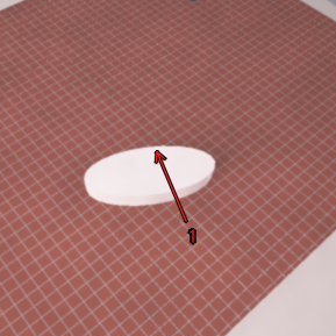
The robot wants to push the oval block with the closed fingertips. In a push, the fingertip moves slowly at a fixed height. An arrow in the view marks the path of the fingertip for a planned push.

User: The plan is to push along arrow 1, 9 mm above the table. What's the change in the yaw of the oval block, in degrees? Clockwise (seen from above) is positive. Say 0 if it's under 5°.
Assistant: -47
